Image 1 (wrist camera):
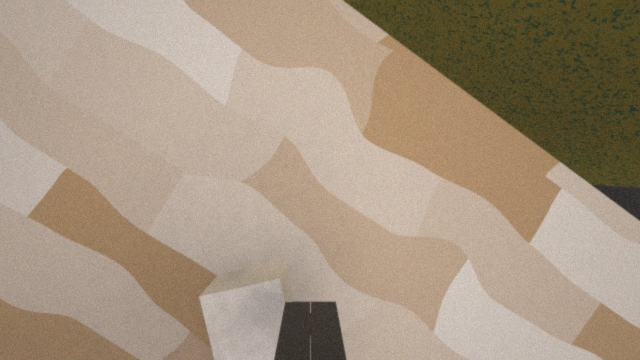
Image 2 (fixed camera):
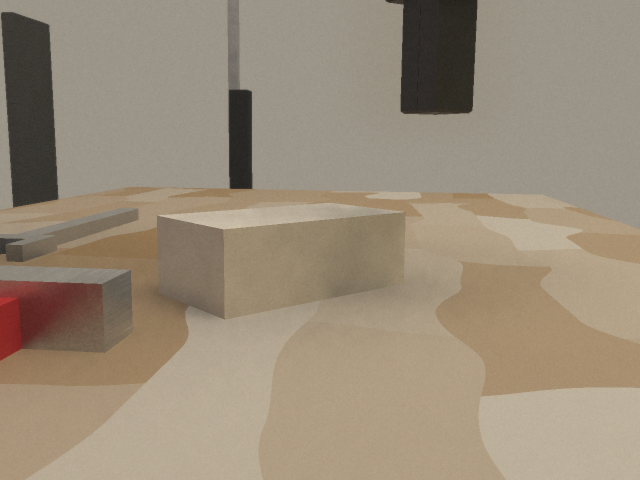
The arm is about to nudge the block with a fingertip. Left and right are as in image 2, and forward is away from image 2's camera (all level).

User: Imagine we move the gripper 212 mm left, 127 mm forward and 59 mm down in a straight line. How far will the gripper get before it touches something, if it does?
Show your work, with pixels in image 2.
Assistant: Path of the gripper's tip: [435, 113] to [81, 207]
Height above the table: 85 mm to 26 mm
Nothing is in the way.
Answer: All the way
